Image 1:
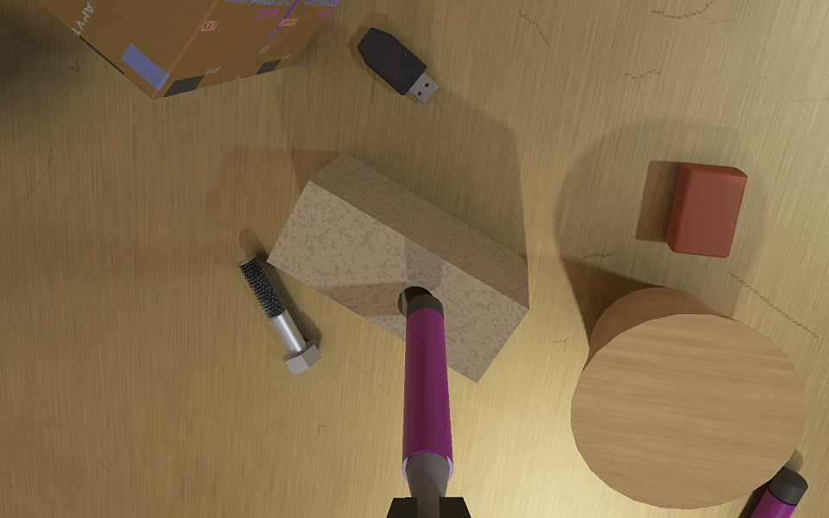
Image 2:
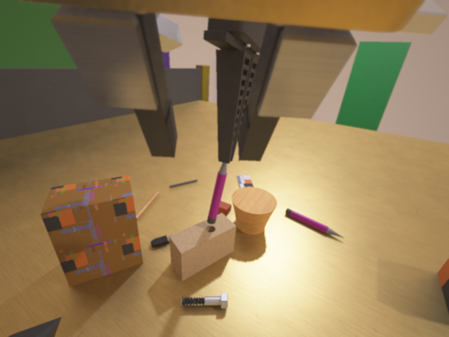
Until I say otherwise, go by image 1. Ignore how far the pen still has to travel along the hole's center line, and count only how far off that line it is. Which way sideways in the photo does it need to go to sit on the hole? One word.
left
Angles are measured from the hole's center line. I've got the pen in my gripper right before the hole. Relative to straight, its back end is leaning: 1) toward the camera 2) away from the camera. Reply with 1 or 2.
2
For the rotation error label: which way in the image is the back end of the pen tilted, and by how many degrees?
Right, 9°
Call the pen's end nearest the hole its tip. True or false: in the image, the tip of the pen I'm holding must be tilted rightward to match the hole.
True
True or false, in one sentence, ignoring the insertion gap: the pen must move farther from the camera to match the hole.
True, it must move farther from the camera.
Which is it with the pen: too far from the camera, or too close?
Too close to the camera, 2.6 mm.
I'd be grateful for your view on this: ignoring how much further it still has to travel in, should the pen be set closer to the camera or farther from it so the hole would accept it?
farther
